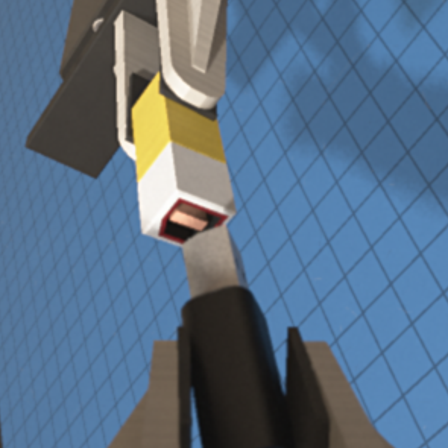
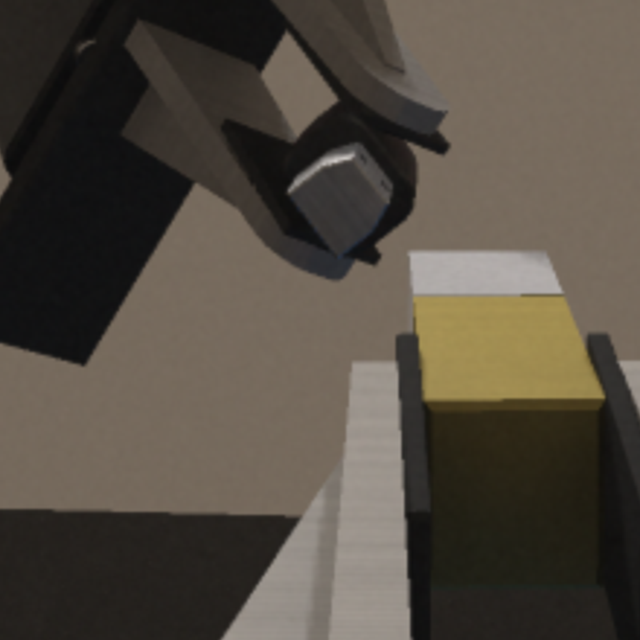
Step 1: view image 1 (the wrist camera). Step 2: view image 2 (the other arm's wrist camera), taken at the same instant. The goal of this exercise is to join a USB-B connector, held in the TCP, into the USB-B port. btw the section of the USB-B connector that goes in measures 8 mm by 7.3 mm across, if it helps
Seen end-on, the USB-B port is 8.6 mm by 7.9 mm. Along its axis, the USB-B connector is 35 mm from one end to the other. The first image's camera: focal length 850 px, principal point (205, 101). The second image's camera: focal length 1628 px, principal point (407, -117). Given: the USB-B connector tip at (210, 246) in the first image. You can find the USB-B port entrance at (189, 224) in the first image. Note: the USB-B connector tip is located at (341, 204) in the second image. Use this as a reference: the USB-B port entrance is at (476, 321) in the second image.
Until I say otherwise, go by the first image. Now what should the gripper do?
Swing the USB-B connector's tail end 5° nearer to the camera, pivoting on its tip. Turn it 38° anticlockwise, as seen from its tail end. Move the USB-B connector 2.8 mm to the left and 13.1 mm further from the camera. Then slide it straight in.

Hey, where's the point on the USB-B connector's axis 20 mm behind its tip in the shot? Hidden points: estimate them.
(233, 365)

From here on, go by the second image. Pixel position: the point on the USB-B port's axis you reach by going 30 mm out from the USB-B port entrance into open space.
(457, 231)

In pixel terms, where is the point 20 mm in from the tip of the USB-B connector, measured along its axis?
(353, 172)

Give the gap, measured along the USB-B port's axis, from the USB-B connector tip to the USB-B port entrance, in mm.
17.6

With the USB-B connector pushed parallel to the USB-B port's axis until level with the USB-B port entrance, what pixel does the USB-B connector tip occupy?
(338, 253)

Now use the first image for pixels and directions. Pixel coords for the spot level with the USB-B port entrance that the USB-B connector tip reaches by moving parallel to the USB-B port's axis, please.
(197, 167)

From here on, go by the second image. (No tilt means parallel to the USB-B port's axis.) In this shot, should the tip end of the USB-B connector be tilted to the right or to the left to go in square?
It should be tilted to the right.

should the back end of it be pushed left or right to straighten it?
left
